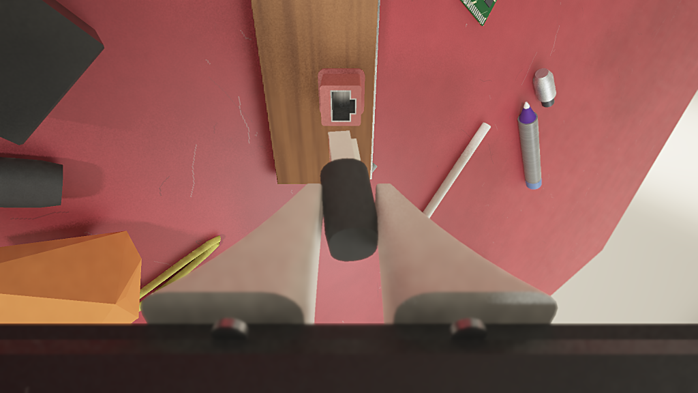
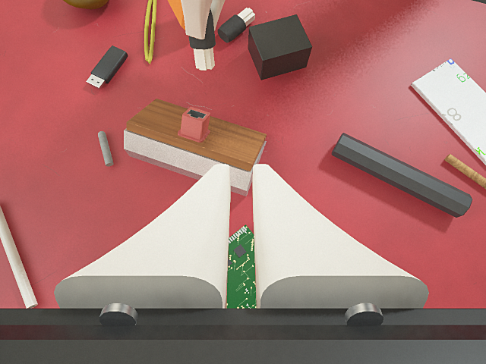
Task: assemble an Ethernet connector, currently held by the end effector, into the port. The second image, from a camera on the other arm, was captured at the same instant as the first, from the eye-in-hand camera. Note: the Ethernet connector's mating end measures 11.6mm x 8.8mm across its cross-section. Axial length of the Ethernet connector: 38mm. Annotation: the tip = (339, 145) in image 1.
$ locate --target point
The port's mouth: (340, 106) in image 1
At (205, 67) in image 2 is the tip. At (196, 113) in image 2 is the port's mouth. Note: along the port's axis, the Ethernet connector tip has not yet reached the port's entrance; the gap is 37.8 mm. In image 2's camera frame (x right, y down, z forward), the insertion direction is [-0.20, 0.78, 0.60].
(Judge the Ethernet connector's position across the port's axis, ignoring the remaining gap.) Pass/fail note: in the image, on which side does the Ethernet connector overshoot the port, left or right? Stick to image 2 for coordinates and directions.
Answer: Right
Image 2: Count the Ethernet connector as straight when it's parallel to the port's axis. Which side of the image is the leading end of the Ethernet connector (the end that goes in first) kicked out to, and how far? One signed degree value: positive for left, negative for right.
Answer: -15°
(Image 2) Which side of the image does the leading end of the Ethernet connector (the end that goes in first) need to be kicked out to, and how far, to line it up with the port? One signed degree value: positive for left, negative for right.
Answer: 15°
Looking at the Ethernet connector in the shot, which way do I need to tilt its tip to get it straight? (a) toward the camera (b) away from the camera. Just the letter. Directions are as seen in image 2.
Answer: a
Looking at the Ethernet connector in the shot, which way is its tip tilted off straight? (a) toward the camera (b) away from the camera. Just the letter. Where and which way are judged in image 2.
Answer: b
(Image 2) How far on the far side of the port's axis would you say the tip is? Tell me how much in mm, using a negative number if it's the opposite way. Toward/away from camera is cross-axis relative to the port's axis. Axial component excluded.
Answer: -0.6
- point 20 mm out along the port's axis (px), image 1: (339, 126)
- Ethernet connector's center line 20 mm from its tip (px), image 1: (345, 191)
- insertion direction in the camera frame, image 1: [0.00, -0.58, 0.81]
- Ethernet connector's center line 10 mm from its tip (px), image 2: (203, 53)
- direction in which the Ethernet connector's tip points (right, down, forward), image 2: [0.05, 0.76, 0.65]
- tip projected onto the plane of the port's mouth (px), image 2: (198, 114)
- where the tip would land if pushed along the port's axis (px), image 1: (341, 102)
